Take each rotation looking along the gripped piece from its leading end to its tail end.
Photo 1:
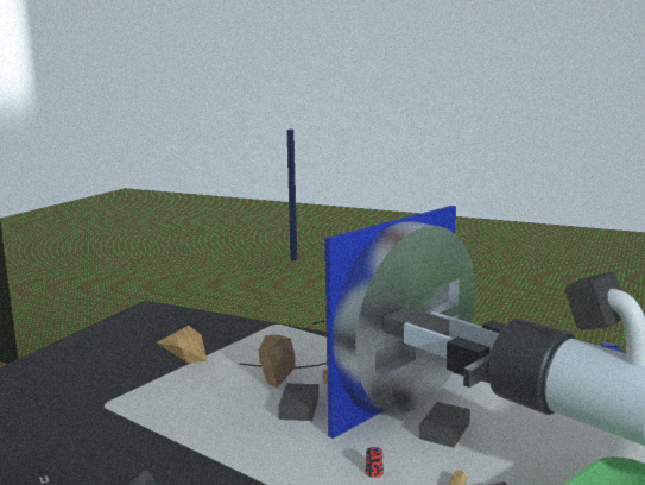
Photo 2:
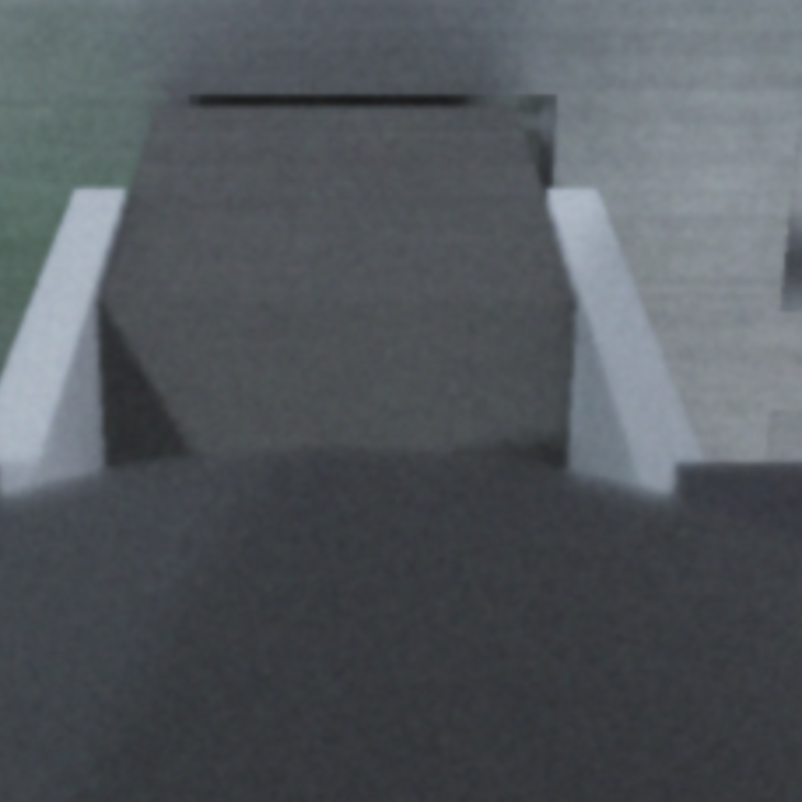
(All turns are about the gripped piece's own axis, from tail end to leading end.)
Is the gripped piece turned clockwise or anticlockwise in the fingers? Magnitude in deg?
0.0°
